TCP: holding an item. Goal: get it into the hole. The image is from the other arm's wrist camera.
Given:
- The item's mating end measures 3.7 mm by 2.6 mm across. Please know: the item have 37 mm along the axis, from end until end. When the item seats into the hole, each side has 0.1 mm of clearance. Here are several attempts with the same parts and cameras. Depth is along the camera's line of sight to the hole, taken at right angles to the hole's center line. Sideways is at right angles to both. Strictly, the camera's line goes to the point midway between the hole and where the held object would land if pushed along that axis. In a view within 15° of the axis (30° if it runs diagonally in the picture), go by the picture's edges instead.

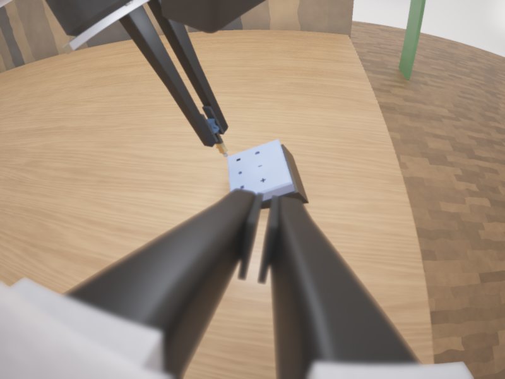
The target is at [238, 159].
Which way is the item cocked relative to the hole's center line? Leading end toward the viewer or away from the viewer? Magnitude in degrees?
toward, 7°
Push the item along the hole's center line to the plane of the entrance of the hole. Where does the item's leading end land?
[229, 162]
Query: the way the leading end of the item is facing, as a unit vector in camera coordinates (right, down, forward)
[0.34, 0.70, 0.62]

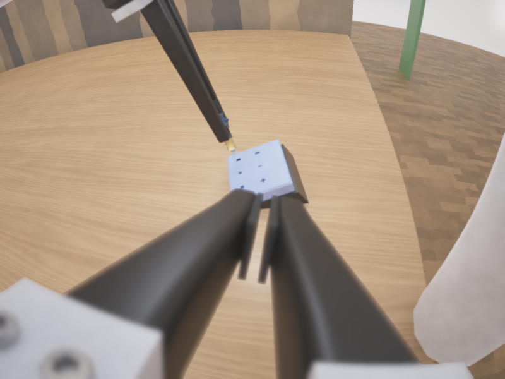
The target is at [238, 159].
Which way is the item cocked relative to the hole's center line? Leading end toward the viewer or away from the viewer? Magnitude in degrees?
toward, 17°
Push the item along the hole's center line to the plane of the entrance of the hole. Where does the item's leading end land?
[238, 160]
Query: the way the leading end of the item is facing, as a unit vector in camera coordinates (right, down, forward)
[0.37, 0.80, 0.48]

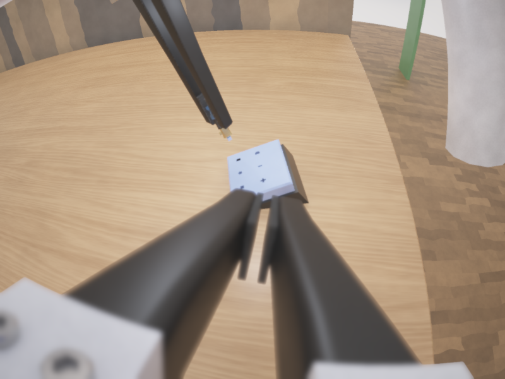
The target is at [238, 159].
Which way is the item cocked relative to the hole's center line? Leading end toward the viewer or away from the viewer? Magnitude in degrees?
0°
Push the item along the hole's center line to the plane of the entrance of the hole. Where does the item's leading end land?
[238, 155]
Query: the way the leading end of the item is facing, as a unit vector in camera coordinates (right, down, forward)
[0.34, 0.62, 0.71]

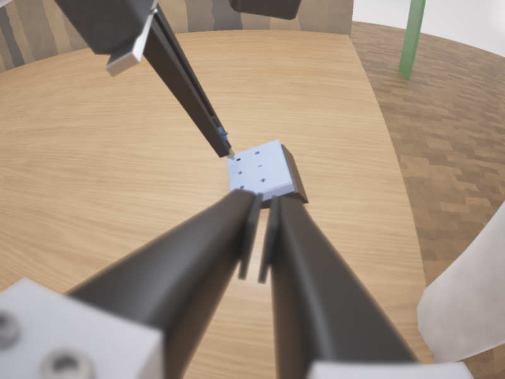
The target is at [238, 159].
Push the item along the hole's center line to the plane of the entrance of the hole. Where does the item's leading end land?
[234, 161]
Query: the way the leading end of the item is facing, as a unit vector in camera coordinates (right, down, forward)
[0.30, 0.49, 0.82]

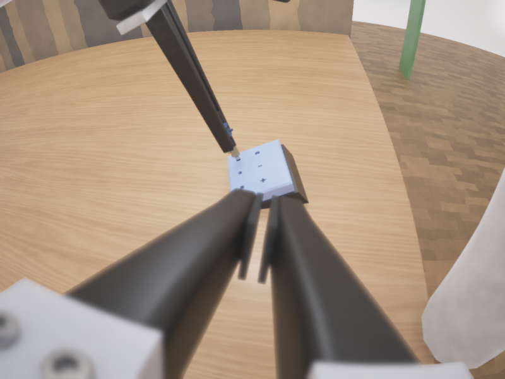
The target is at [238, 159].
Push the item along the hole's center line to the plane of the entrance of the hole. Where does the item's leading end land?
[238, 159]
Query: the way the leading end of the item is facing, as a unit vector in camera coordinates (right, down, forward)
[0.33, 0.62, 0.71]

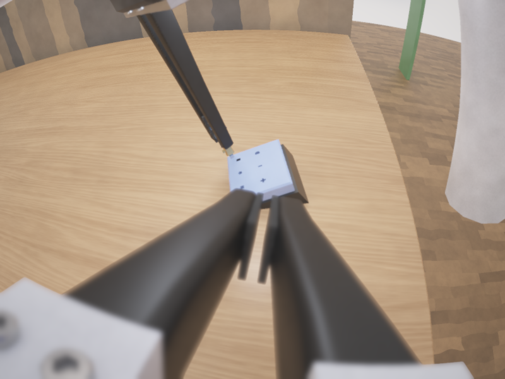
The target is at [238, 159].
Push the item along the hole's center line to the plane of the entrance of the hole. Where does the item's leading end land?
[232, 158]
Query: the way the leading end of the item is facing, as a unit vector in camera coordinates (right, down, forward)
[0.33, 0.63, 0.70]

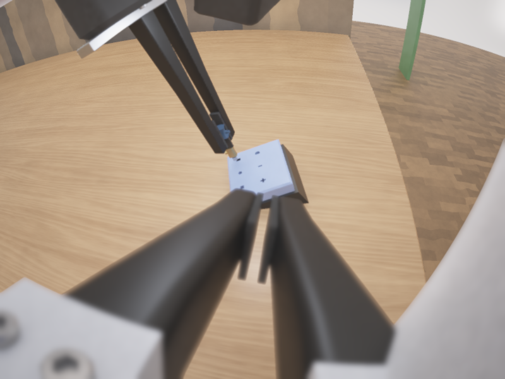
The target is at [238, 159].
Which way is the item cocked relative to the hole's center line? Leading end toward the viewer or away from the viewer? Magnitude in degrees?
toward, 1°
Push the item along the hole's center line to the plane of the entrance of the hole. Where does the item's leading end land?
[236, 160]
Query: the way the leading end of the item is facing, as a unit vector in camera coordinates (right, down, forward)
[0.34, 0.62, 0.71]

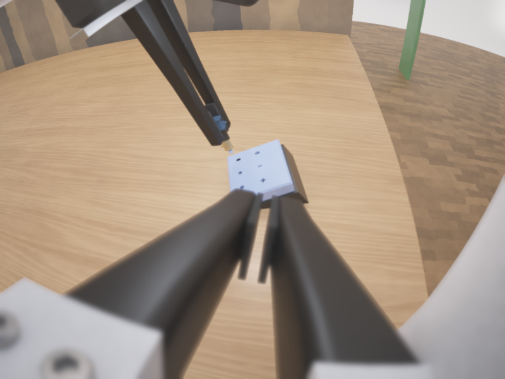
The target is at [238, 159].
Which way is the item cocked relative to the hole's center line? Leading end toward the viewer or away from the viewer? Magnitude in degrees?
toward, 1°
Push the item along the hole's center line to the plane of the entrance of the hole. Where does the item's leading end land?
[235, 160]
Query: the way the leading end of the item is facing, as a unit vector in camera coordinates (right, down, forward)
[0.31, 0.64, 0.70]
